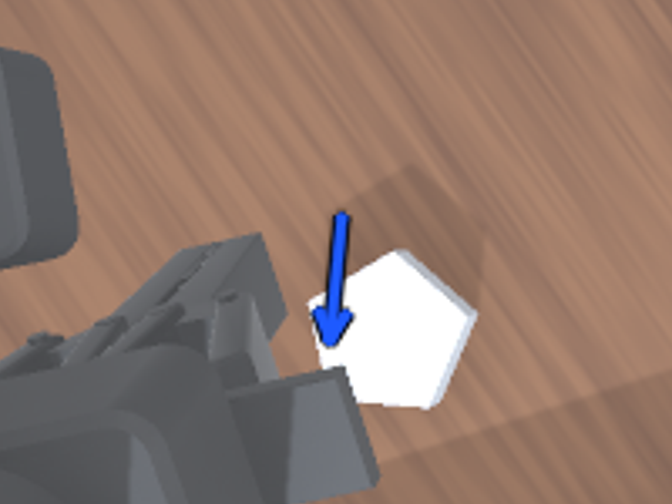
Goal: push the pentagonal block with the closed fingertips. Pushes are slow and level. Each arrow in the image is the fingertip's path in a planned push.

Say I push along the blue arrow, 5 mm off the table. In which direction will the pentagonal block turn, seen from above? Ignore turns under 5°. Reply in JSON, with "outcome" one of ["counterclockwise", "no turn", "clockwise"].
{"outcome": "counterclockwise"}
